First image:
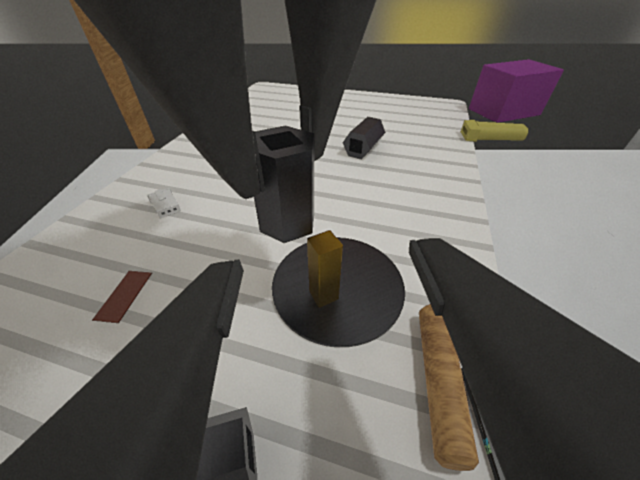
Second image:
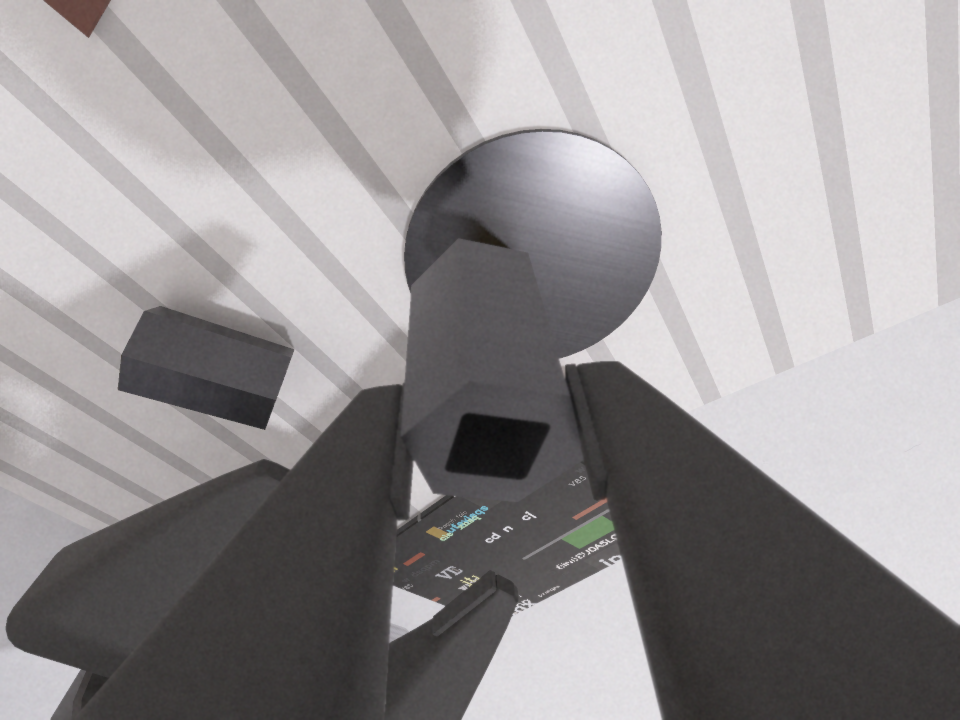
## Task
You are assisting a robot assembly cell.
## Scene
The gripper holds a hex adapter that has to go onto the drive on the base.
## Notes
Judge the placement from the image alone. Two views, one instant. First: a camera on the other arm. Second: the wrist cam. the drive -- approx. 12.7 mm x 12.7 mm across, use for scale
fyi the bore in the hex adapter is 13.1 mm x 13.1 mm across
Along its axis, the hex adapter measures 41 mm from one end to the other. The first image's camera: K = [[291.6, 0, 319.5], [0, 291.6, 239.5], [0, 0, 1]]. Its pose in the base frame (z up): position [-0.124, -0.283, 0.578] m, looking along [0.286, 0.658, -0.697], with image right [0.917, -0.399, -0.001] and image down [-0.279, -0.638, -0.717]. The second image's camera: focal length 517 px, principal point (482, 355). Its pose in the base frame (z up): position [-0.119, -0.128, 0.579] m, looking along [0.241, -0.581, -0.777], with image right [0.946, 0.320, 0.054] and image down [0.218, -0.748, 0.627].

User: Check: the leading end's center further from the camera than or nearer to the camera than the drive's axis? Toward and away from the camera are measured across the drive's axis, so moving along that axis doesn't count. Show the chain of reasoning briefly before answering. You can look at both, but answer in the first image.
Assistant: The first image: leading end at (287, 223), drive at (324, 241)
The second image: leading end at (478, 296), drive at (505, 356)
Let g be the gap along the axis, d the offset away from the first image's camera, and s the offset to the right in the first image
s ≈ -16.7 mm
In the first image it looks 8.4 mm out along the axis: 0.71 g + 0.7 d + 0.06 s = 8.4
In the second image it looks -13.1 mm out along the axis: 0.63 g - 0.53 d + 0.56 s = -13.1
Solving: g = 2.9 mm, d = 10.5 mm
Final answer: further
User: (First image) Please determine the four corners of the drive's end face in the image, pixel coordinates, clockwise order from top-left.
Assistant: (306, 237), (330, 229), (343, 246), (318, 255)
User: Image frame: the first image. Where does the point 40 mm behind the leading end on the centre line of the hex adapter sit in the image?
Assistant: (281, 143)
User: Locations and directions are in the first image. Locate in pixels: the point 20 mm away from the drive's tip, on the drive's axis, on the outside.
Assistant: (325, 207)
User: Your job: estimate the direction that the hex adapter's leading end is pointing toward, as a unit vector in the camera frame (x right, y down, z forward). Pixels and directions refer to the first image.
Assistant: [-0.01, 0.72, 0.69]
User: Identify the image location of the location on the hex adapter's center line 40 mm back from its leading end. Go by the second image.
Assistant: (495, 442)
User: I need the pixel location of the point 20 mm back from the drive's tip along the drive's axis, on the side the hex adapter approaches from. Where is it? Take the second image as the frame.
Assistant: (514, 417)
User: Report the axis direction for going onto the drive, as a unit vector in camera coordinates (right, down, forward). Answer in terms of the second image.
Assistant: [-0.05, -0.63, 0.78]
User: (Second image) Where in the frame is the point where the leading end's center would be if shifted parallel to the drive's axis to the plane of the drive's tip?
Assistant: (477, 289)
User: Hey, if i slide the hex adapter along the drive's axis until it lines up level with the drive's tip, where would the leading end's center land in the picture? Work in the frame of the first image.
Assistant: (288, 228)
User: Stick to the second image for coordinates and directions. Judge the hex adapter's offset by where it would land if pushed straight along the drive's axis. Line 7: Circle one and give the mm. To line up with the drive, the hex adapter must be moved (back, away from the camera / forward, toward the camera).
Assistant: Back, away from the camera, 19.2 mm
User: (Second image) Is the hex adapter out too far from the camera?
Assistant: No
